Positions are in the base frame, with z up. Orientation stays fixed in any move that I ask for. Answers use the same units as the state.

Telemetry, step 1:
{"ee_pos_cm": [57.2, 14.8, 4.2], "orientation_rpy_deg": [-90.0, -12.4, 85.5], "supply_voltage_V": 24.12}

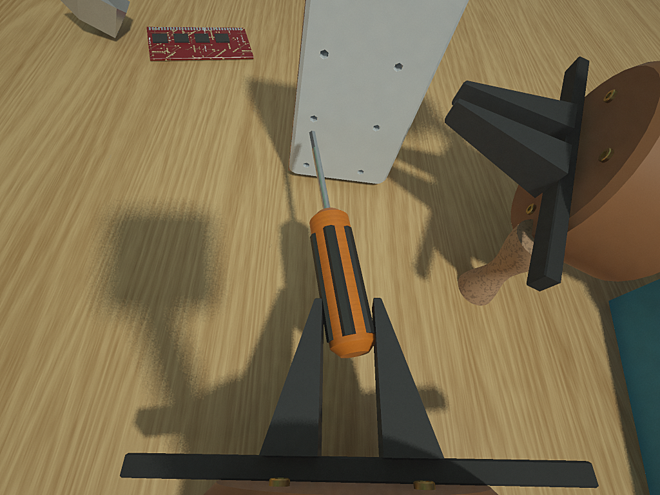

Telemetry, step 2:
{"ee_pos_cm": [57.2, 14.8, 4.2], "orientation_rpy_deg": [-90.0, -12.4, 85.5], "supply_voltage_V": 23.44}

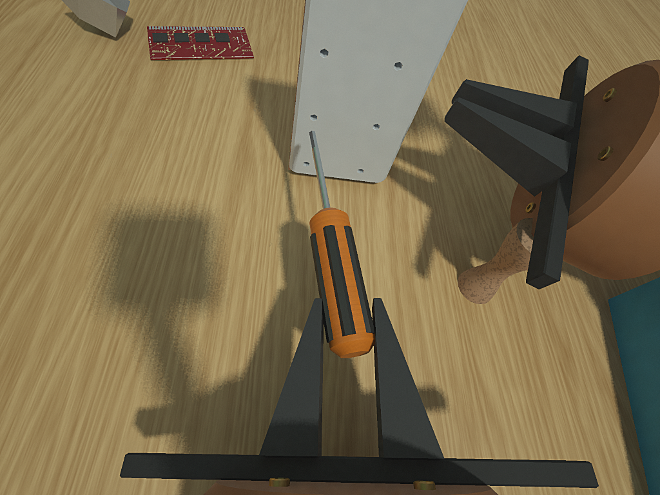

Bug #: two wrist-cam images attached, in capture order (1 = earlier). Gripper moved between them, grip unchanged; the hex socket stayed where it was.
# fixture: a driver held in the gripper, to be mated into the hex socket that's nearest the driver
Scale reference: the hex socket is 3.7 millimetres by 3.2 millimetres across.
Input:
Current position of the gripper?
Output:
[57.2, 14.8, 4.2]
